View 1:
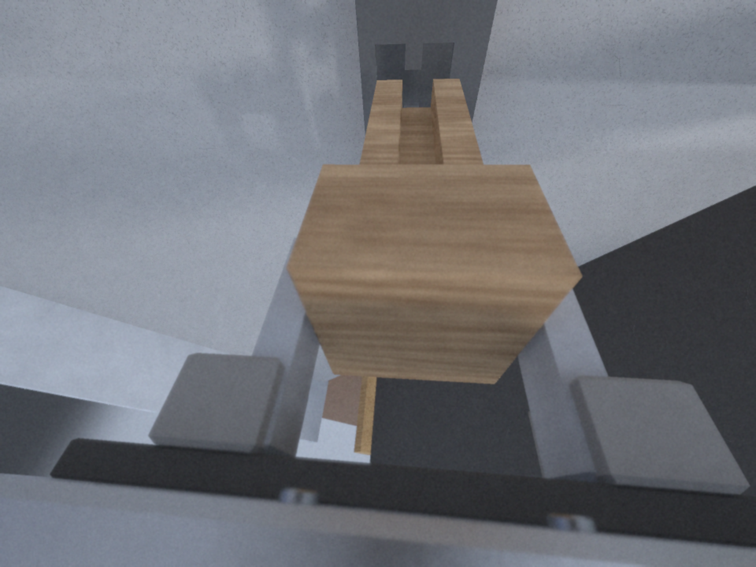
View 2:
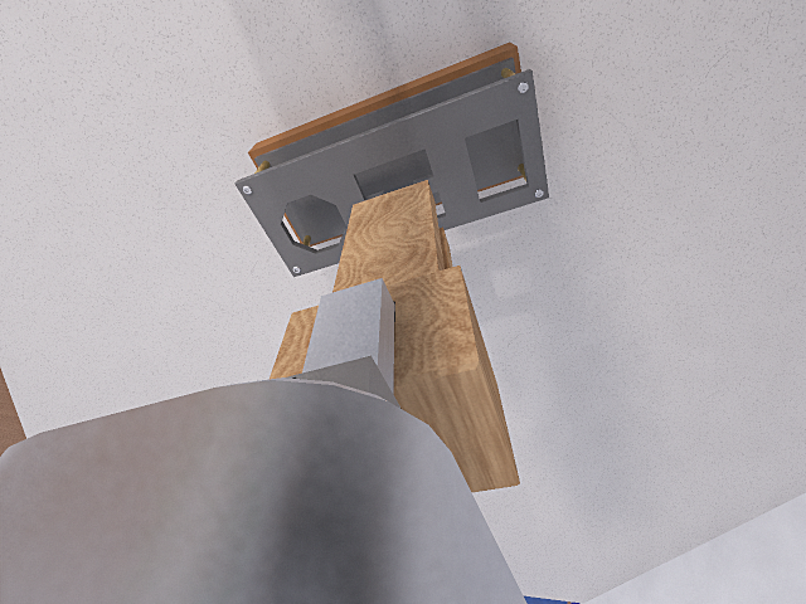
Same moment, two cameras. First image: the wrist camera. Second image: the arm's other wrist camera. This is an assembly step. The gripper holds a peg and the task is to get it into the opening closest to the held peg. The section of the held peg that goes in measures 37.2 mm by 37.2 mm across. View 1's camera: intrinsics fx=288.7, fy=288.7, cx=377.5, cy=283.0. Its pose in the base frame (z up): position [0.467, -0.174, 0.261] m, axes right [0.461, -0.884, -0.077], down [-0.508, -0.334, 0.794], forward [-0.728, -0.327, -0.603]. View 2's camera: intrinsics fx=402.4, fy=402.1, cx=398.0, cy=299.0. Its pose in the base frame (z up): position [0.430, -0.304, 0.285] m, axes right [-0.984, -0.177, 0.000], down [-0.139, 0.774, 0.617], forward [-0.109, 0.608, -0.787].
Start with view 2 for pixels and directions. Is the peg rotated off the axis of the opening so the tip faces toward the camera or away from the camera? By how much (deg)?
0°
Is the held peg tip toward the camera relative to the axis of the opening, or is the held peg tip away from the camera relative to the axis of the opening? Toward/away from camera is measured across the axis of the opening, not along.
toward
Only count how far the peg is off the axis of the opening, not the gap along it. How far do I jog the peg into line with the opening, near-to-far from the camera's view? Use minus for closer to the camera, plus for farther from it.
+2.1 mm
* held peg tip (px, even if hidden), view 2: (402, 225)
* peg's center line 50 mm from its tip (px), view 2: (402, 284)
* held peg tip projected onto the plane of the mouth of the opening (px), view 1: (415, 91)
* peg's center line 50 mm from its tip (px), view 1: (416, 176)
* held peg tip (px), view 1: (415, 121)
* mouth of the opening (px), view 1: (412, 88)
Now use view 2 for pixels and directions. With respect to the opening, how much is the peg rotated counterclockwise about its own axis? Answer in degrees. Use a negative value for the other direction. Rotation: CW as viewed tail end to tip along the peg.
0
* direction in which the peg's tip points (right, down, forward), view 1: [0.07, -0.79, 0.61]
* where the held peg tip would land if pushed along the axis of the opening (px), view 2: (402, 192)
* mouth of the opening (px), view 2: (401, 196)
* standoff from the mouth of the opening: 39.5 mm
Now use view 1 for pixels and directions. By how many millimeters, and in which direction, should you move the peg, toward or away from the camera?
1.4 mm toward the camera
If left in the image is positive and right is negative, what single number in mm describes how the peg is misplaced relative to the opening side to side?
-1.8 mm
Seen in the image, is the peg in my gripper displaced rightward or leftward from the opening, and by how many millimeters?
Rightward, 1.8 mm
